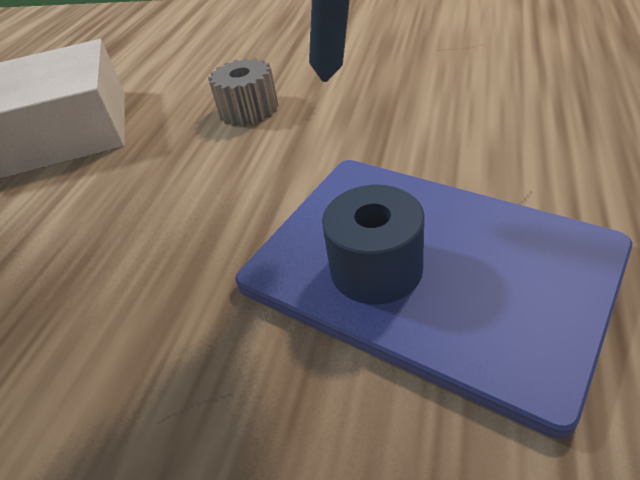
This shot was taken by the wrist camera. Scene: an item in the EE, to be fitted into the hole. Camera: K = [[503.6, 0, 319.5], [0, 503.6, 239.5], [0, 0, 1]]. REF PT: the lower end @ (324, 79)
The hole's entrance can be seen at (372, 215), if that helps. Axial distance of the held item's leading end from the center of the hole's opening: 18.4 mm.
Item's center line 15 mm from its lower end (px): (329, 14)
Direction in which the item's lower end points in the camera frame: [-0.06, 0.63, 0.78]
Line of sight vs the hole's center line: 48°
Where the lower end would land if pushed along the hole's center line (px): (333, 148)

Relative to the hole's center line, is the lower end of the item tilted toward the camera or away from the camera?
Away

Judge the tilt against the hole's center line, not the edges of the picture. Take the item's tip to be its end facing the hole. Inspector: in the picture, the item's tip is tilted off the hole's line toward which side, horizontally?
Left

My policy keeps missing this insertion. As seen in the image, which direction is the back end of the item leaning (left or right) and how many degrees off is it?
Right, 10 degrees

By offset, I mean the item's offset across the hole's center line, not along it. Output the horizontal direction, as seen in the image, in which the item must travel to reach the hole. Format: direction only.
right

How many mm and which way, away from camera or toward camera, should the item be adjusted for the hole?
26.5 mm toward the camera.

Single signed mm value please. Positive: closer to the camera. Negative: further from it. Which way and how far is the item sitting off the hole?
-26.5
